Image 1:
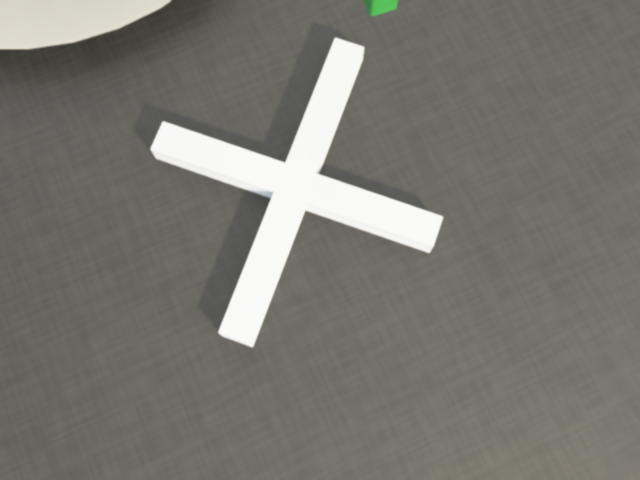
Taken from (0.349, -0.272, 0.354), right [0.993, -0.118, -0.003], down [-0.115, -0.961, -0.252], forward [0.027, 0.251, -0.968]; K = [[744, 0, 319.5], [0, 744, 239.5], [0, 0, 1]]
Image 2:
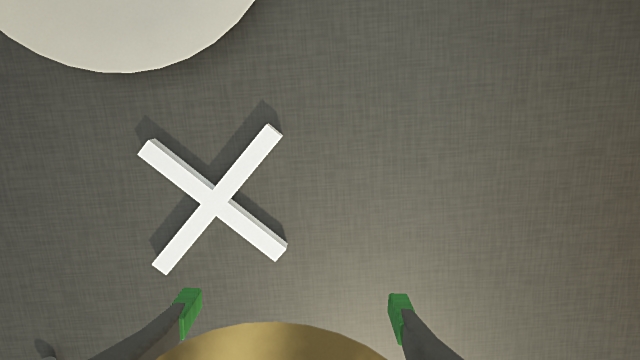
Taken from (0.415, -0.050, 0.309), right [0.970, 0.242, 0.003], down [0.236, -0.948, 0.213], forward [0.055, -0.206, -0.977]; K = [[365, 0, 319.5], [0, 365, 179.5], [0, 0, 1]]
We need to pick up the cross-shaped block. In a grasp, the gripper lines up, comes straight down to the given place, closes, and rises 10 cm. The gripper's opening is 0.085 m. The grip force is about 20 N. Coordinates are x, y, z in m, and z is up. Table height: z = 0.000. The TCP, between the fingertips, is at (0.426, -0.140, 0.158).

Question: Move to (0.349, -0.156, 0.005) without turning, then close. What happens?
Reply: It's held firmly, and lifts cleanly.

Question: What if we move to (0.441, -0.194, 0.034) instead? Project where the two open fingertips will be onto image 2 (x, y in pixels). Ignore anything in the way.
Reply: (255, 279) and (359, 282)

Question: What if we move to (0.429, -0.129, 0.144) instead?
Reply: (221, 265) and (395, 270)
